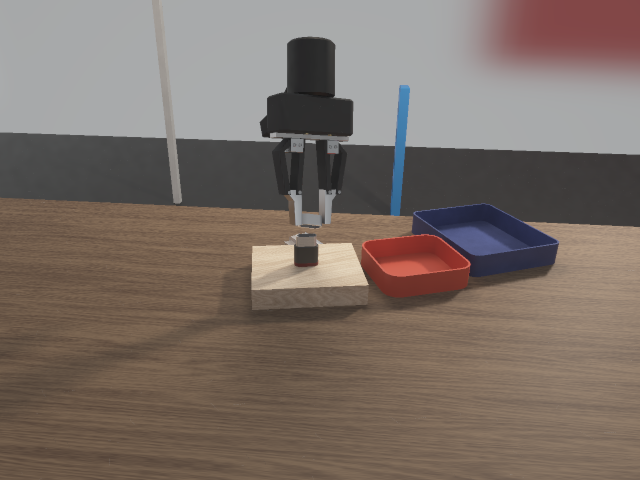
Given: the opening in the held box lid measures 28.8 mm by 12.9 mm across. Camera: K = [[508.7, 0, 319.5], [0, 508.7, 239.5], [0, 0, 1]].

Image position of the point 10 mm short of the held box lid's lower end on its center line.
[309, 219]

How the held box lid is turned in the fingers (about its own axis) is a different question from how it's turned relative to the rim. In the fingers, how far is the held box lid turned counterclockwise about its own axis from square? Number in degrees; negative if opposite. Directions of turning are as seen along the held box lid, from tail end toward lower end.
+1

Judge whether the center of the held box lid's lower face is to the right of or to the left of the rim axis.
right

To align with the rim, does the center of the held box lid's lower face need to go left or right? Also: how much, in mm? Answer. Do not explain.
left, 4.7 mm

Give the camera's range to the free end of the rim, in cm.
66.1 cm

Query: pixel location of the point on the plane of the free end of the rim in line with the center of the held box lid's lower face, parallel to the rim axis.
[309, 233]

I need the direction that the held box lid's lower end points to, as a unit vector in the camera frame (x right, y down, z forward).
[0.03, 0.98, -0.22]

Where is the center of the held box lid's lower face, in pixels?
[309, 226]

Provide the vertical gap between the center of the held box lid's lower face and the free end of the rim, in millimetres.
10.2 mm

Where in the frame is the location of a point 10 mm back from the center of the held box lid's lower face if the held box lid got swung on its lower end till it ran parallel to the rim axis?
[310, 219]

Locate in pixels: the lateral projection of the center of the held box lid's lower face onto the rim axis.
[306, 228]

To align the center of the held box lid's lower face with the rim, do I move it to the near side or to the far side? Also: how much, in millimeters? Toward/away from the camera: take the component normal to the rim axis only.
Can't tell exactly from this view: probably between 15.0 mm to the near side and 0.0 mm. A closer look or another angle would help.

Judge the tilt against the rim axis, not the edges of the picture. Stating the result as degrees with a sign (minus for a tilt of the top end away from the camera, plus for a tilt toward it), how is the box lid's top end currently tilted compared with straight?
-36°

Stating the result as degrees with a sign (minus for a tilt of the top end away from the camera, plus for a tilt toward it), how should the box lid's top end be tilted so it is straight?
+36°

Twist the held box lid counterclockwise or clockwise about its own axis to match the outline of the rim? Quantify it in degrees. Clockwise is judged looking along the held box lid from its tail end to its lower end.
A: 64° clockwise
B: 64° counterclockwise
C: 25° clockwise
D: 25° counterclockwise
C

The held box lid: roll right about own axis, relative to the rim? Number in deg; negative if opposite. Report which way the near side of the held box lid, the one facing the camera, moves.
+25

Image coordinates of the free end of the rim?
[306, 235]
